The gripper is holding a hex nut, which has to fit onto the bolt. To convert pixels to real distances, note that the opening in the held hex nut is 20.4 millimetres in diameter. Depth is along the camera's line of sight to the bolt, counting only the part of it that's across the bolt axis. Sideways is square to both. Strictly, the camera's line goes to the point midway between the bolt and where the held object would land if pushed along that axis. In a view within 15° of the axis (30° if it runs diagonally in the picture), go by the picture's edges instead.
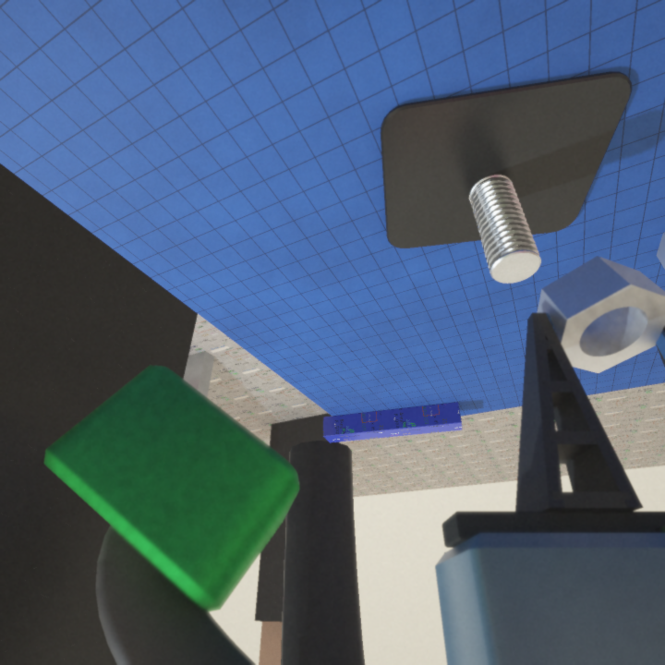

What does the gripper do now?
Tilt the hex nut's tail end 13° left and 12° farther from the camera, pivoting on its leading end. Shift the hex nut 17.2 mm left and 2.1 mm farther from the camera. Then push it straight on.
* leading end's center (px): [583, 301]
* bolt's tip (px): [515, 268]
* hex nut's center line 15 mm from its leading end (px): [609, 329]
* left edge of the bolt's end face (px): [493, 277]
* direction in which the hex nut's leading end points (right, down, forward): [-0.07, -0.64, 0.77]
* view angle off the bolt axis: 52°
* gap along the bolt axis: 25.5 mm
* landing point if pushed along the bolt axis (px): [561, 248]
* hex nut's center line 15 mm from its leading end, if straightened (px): [599, 338]
